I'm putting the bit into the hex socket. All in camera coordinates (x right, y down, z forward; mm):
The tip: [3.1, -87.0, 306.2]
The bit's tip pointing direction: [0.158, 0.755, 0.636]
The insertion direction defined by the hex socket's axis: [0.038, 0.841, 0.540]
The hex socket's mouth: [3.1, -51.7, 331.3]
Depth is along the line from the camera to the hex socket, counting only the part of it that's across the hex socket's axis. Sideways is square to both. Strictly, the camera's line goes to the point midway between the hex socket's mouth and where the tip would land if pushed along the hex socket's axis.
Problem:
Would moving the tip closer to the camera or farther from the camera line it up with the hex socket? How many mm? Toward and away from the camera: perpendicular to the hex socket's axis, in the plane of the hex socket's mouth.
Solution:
Farther, 2.1 mm
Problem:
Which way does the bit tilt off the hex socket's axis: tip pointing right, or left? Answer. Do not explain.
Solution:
Right
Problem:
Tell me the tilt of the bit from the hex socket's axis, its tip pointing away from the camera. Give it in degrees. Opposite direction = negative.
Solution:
7
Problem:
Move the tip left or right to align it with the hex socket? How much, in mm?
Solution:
Left, 1.6 mm
